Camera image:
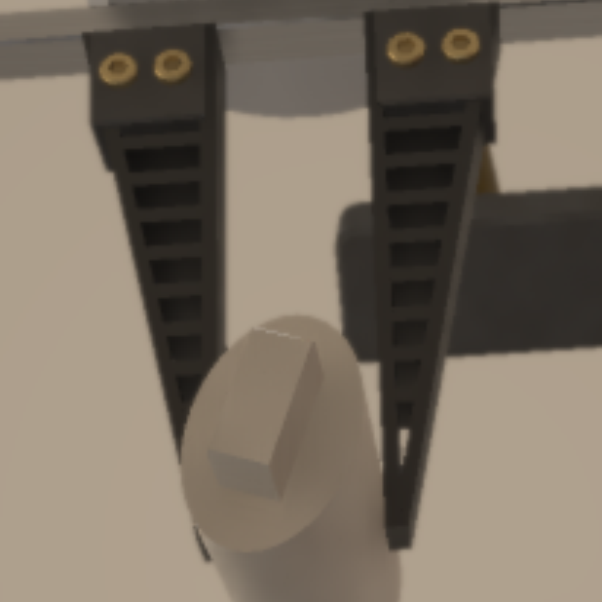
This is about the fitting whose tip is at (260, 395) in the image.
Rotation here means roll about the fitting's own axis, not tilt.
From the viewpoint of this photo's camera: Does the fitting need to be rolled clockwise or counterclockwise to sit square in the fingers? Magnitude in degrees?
counterclockwise, 20°
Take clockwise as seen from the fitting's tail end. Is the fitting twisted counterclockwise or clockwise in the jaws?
counterclockwise
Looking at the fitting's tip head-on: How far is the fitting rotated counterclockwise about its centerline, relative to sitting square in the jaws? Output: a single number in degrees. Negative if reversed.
-20
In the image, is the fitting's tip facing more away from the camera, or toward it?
toward
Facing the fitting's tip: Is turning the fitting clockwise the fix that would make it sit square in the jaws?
no
